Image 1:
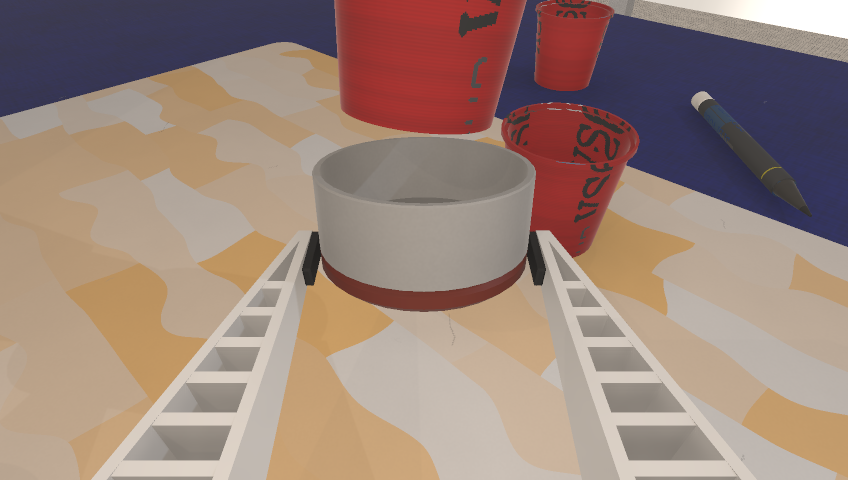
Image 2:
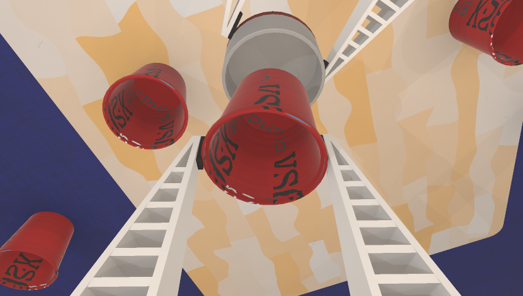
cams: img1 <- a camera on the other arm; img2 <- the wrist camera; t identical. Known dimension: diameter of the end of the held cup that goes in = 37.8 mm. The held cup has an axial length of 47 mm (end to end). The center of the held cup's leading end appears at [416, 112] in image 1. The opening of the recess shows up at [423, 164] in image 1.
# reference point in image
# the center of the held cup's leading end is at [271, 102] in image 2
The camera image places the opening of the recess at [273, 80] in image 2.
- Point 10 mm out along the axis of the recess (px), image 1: [423, 124]
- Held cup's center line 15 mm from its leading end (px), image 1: [423, 49]
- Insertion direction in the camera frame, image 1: [0.00, 0.89, 0.45]
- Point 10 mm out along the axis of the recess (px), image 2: [274, 90]
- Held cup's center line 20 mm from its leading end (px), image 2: [268, 124]
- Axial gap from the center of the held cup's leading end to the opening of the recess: 11.4 mm
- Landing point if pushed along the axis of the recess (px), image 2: [270, 91]
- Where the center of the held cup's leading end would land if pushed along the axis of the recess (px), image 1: [417, 157]
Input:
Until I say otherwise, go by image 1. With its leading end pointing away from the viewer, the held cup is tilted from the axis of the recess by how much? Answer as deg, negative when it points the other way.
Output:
+0.8
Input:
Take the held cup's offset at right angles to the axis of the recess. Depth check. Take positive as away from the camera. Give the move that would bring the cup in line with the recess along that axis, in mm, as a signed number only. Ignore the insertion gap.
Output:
-6.2
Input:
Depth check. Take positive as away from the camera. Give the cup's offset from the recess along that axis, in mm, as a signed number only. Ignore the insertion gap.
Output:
+6.2
